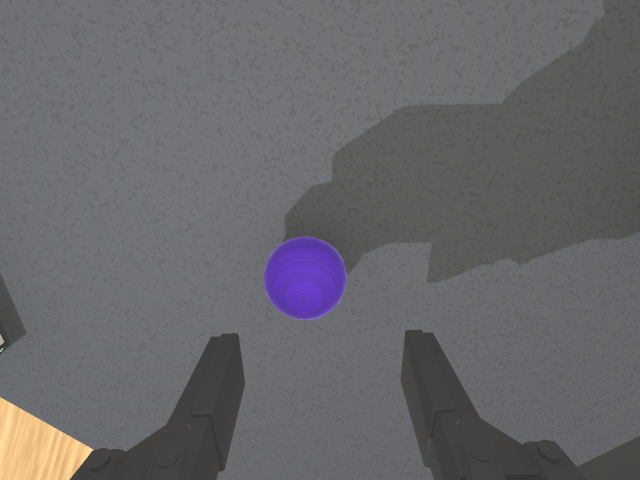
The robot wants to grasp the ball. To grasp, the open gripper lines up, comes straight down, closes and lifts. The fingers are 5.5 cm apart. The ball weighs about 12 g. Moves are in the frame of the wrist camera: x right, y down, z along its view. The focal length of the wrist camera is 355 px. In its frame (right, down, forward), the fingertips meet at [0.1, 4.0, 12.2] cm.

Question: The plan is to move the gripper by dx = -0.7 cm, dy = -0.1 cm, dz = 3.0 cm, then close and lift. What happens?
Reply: It slips out as the fingers close.
